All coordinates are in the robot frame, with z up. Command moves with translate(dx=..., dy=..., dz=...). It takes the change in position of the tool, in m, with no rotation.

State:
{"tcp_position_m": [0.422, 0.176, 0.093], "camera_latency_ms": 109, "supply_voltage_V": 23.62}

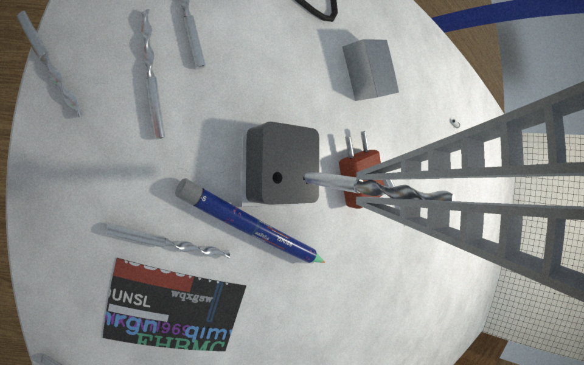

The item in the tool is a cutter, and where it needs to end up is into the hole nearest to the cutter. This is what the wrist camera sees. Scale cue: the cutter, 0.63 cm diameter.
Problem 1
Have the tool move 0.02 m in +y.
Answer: translate(dx=0.000, dy=0.020, dz=0.000)
